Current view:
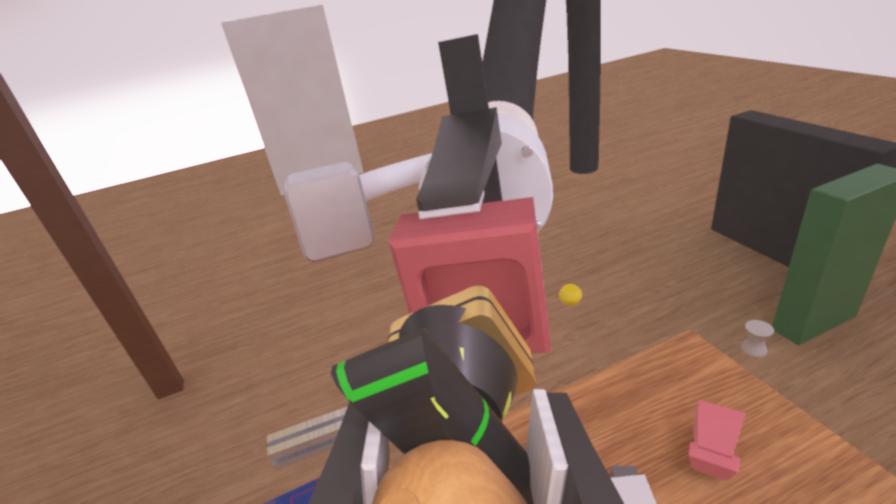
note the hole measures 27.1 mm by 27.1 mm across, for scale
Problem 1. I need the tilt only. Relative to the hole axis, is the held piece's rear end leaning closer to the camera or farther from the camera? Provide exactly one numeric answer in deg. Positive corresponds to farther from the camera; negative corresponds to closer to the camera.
4
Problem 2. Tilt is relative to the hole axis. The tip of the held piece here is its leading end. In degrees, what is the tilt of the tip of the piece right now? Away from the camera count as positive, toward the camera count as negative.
-4°
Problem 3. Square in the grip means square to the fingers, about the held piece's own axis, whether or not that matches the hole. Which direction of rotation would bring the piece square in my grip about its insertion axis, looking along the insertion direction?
Clockwise
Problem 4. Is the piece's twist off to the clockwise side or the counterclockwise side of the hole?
counterclockwise
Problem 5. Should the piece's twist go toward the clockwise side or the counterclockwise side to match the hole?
clockwise
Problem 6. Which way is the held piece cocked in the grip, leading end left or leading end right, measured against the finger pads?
right
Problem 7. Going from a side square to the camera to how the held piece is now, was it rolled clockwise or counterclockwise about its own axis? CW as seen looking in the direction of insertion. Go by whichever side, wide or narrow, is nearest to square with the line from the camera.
counterclockwise
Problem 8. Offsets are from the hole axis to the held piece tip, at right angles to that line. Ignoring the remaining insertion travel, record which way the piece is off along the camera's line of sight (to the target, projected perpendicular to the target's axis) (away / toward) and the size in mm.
Toward, 9 mm
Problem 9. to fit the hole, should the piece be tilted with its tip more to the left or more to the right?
right
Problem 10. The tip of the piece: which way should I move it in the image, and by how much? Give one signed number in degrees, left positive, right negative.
-6°
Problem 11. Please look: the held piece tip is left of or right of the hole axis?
left
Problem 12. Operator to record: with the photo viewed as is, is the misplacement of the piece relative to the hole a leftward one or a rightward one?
Leftward
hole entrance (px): (476, 308)
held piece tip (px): (461, 337)
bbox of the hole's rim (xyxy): [416, 259, 533, 350]
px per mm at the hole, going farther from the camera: 3.0
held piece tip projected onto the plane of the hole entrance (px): (470, 280)
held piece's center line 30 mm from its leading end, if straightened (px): (443, 454)
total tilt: 8°
